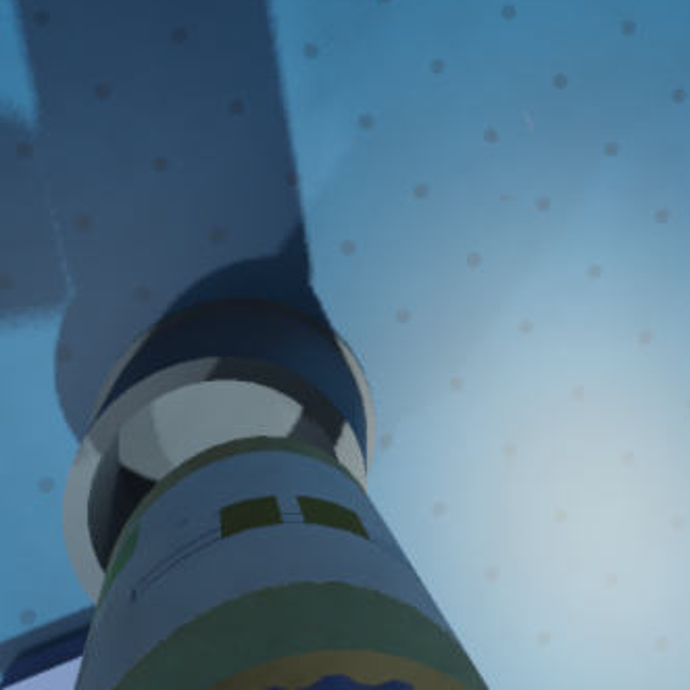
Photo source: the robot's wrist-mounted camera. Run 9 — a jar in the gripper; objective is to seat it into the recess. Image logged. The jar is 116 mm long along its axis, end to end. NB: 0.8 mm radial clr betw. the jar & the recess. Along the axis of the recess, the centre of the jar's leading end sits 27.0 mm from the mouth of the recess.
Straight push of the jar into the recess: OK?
No. Tilt the jar's back end 5° to the left and 17° further from the camera, pivoting on its leading end. Shift the jar 8.5 mm to the left and 2.2 mm further from the camera. Then push it straight in.
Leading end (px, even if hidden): (248,583)
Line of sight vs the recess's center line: 29°
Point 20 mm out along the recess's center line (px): (202,566)
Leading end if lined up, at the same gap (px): (196,590)
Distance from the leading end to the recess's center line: 8.8 mm
